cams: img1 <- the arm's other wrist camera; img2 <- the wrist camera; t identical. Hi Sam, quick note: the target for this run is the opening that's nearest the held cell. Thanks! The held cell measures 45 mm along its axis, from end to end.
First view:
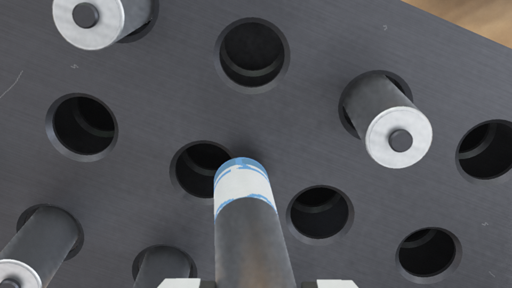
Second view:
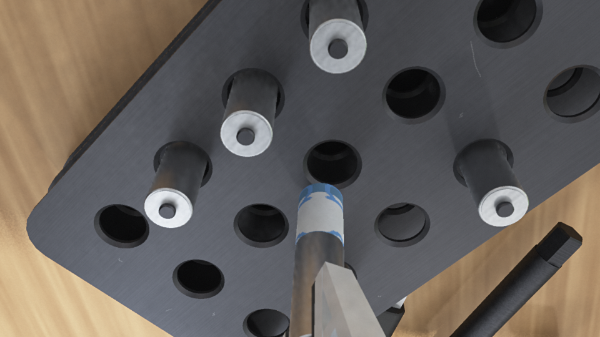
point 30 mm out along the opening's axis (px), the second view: (337, 244)
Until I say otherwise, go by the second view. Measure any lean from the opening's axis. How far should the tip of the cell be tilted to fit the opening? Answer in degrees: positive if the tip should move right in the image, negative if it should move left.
-2.0°
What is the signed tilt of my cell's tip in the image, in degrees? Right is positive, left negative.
2.0°
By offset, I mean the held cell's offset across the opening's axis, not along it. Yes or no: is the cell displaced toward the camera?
No
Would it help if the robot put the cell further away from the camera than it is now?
No
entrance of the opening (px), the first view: (204, 173)
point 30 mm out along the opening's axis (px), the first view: (183, 258)
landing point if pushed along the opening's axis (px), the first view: (241, 173)
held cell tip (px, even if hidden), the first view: (241, 181)
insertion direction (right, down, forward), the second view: [0.01, -0.52, 0.86]
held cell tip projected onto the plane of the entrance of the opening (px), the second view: (320, 189)
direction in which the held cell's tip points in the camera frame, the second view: [0.04, -0.59, 0.80]
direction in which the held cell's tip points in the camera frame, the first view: [-0.08, -0.35, 0.93]
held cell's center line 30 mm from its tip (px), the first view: (253, 273)
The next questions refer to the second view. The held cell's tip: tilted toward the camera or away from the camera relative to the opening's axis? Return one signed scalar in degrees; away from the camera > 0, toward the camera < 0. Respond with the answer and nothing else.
-5.0
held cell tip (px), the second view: (320, 199)
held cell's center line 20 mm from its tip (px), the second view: (319, 258)
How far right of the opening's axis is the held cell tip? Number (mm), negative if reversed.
-3
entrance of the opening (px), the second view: (332, 165)
